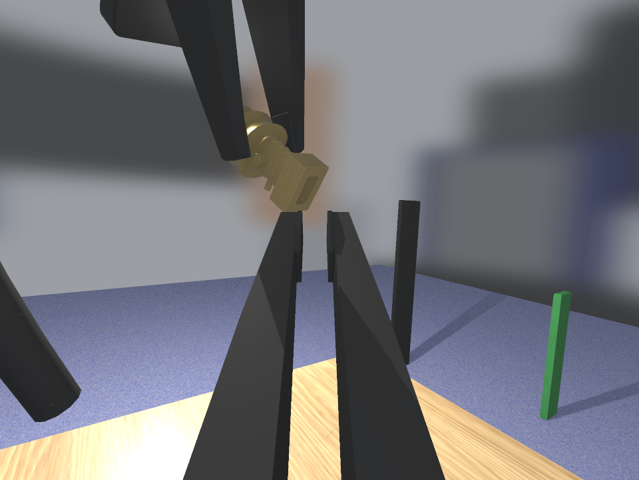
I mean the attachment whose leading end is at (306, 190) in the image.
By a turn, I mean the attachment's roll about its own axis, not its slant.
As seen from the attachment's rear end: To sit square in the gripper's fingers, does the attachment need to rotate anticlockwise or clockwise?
clockwise
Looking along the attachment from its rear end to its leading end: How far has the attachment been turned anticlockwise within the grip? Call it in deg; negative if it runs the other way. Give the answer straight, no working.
6
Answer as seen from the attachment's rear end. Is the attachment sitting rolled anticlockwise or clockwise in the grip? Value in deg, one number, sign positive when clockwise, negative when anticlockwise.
-6
